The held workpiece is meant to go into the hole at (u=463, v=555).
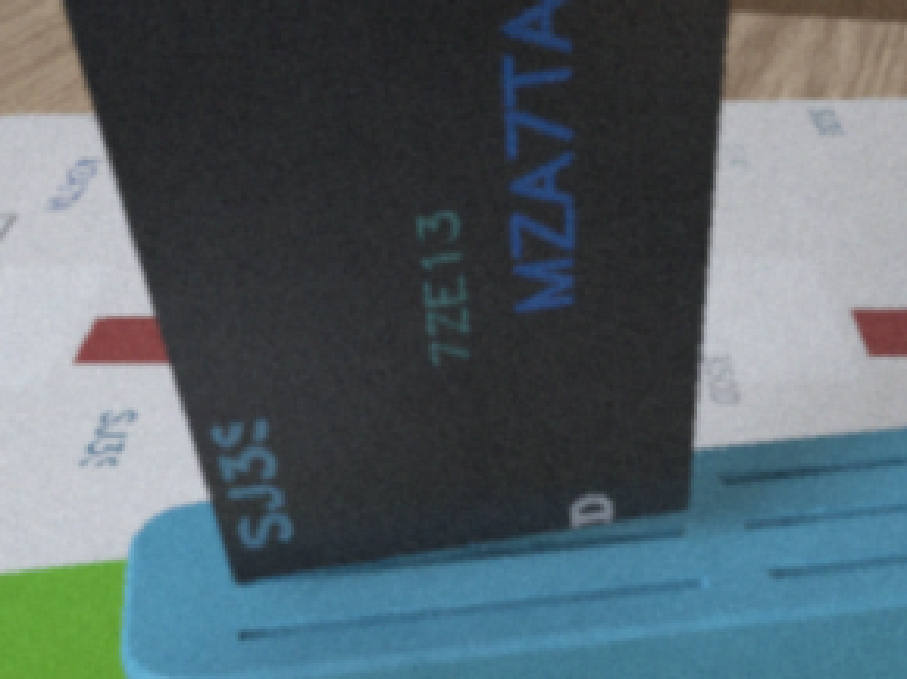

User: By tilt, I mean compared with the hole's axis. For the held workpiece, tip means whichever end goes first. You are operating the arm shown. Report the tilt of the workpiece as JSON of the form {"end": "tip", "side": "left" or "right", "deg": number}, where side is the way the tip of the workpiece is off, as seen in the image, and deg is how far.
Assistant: {"end": "tip", "side": "right", "deg": 3}

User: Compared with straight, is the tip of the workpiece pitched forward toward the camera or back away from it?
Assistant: The tip is pitched back away from the camera.

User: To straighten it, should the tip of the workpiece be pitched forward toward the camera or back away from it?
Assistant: The tip should be pitched forward toward the camera.

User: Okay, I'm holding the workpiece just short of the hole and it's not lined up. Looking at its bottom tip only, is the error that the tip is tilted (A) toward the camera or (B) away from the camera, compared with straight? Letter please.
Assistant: B

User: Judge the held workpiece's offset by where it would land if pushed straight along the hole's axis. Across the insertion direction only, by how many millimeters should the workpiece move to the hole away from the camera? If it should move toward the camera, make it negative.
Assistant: +5 mm

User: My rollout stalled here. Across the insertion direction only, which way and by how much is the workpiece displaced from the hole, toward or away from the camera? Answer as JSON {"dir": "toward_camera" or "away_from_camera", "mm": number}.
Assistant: {"dir": "toward_camera", "mm": 5}
